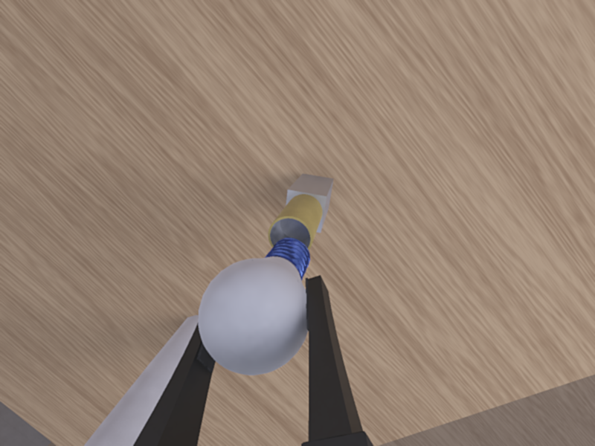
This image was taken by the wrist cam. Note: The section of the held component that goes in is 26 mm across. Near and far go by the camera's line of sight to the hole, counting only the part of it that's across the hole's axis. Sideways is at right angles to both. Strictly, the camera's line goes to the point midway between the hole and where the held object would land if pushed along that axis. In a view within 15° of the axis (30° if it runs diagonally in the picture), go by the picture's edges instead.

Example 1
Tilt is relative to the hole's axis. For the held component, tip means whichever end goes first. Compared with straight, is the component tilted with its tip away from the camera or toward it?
It's tilted with its tip toward the camera.
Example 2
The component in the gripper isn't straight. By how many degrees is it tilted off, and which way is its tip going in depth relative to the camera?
4°, tip toward the camera
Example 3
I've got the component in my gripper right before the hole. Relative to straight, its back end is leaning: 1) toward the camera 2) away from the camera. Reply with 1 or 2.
2
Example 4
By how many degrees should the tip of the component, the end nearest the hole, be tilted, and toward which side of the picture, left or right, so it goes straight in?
3° to the left
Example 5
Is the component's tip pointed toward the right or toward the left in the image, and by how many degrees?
Toward the right, 3°
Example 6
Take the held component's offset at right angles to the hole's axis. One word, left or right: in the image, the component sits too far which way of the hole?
right
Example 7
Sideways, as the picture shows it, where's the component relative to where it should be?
Too far right
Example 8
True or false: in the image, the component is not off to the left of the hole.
True
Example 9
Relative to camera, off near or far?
Far
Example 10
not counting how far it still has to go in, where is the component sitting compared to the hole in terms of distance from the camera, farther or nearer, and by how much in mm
farther, 6.1 mm
